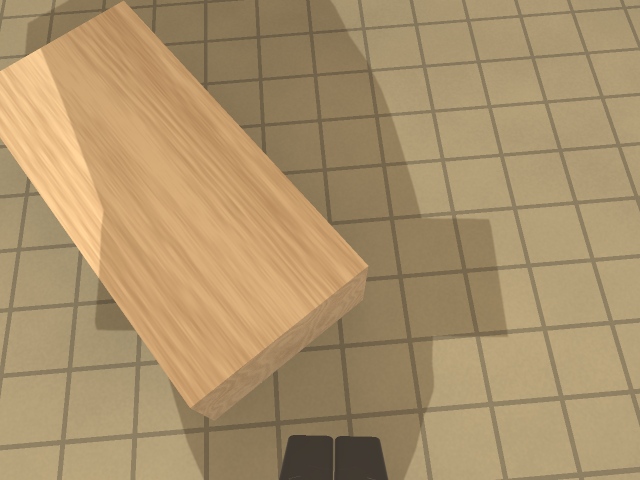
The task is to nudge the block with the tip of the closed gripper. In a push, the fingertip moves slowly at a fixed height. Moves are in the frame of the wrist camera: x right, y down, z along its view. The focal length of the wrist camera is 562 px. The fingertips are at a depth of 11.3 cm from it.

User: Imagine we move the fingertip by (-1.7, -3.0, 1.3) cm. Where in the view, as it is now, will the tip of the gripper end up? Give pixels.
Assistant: (256, 317)

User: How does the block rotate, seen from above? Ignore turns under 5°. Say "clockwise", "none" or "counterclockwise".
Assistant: none

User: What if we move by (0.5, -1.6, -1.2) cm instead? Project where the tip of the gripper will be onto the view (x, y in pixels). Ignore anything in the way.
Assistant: (365, 415)

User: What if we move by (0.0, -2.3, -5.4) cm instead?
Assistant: (346, 478)
